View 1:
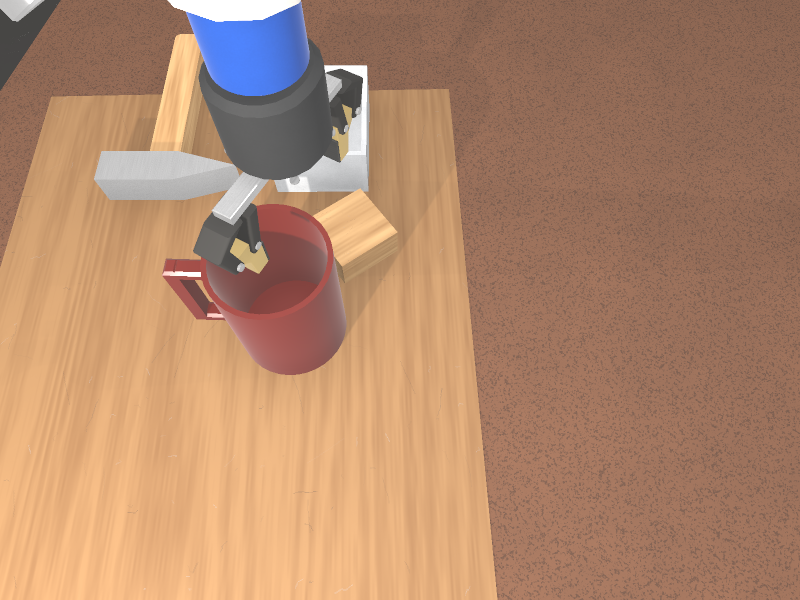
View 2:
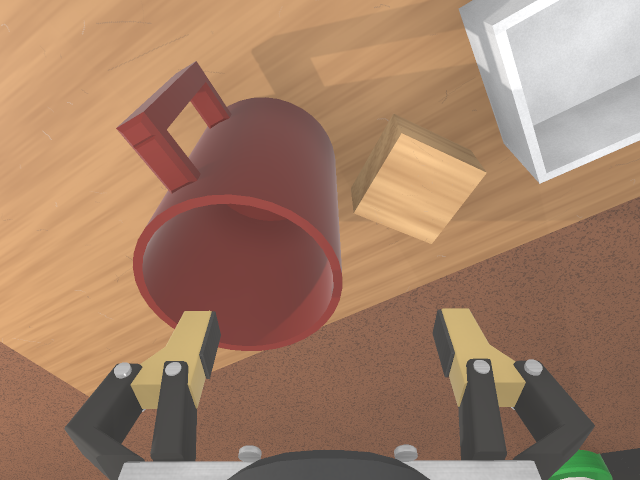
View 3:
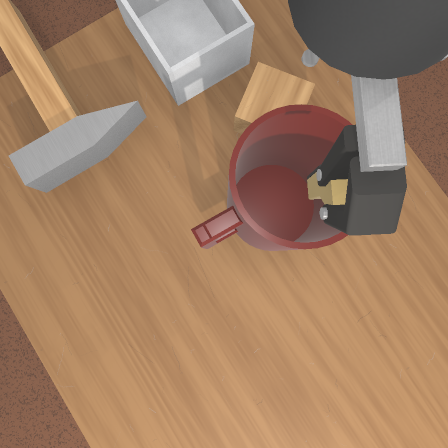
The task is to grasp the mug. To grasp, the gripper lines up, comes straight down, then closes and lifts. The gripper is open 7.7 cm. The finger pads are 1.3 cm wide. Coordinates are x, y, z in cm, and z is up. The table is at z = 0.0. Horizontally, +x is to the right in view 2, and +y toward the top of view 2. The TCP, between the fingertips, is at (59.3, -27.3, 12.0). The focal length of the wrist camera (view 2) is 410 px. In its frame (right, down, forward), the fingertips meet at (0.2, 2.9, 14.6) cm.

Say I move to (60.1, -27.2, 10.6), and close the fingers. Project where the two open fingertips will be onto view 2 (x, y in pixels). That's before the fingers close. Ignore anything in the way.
(245, 295) and (446, 293)

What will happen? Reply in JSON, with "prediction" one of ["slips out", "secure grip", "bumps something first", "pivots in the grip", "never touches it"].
{"prediction": "never touches it"}
